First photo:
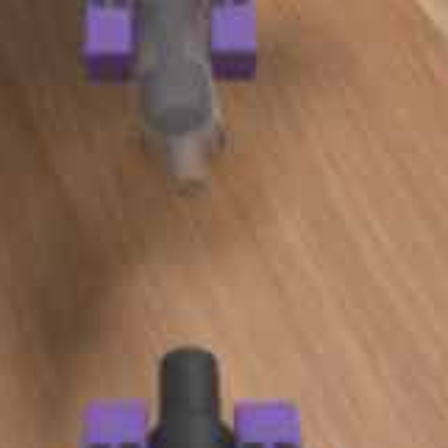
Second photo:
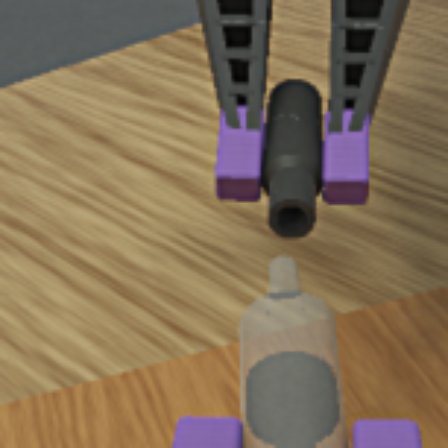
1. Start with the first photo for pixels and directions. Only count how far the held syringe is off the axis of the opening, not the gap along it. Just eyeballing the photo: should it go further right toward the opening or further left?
It should go further left.
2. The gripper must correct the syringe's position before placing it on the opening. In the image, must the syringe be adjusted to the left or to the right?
To the left
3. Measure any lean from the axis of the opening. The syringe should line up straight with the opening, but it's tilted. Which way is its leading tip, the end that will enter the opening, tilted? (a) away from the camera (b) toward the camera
b
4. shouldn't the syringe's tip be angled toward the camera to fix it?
no
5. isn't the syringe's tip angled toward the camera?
yes
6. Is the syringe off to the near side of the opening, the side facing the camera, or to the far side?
near
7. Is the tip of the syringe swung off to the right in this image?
Yes.
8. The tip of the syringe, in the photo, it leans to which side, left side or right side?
right
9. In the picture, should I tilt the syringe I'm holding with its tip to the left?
Yes
